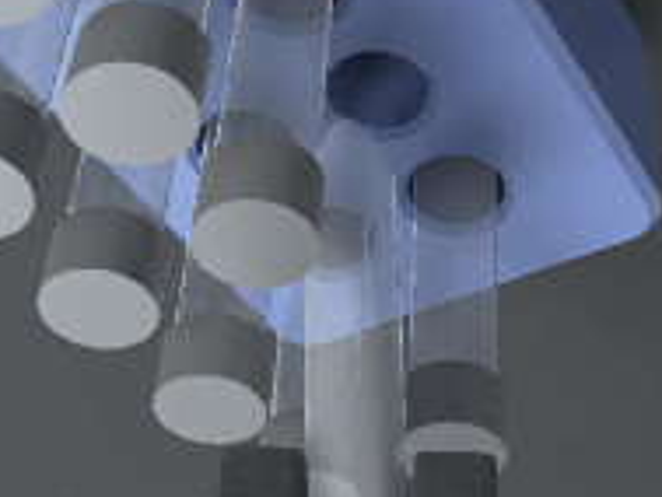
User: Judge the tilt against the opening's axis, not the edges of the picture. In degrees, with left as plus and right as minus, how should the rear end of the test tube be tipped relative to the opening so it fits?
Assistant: +5°
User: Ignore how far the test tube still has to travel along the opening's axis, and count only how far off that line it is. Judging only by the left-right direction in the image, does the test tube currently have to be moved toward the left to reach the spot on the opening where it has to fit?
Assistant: No
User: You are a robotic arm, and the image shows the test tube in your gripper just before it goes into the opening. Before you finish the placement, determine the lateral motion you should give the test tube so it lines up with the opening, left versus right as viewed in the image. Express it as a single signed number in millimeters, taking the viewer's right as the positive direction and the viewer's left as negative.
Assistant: +3 mm
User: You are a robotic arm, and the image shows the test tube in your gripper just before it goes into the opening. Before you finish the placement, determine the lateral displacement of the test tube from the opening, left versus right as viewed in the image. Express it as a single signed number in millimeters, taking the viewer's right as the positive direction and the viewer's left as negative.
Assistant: -3 mm
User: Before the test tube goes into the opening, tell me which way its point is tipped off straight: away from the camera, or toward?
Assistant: Toward
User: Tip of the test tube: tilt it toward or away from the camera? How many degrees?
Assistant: Away, 5°
